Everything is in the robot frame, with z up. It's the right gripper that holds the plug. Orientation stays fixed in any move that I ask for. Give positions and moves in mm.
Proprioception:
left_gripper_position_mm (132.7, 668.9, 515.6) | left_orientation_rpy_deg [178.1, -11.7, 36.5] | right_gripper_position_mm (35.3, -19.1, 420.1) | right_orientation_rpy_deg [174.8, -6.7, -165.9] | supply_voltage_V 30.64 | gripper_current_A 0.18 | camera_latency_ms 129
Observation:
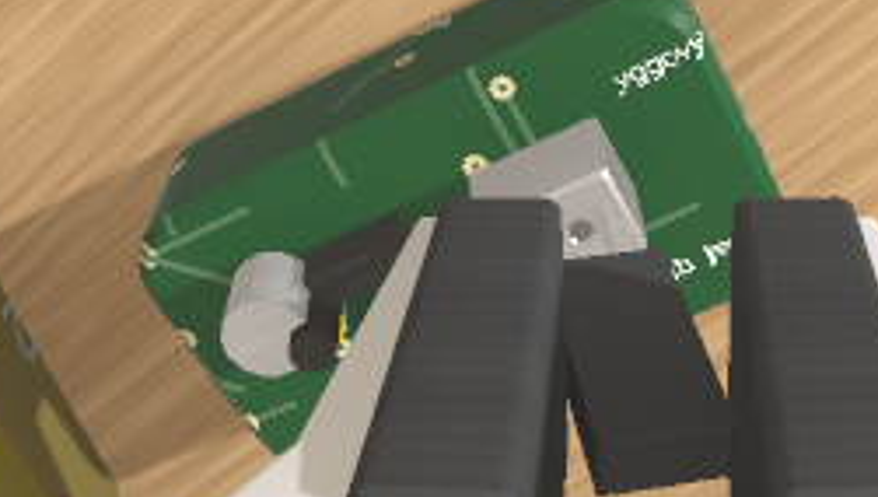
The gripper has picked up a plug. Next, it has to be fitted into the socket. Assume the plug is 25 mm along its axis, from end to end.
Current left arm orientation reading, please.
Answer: [178.1, -11.7, 36.5]
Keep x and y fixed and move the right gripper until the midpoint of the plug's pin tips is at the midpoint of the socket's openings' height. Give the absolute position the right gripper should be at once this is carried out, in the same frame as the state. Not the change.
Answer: (35.3, -19.1, 419.6)
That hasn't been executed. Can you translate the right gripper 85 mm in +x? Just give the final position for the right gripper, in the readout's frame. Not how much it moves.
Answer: (120.3, -19.1, 420.1)
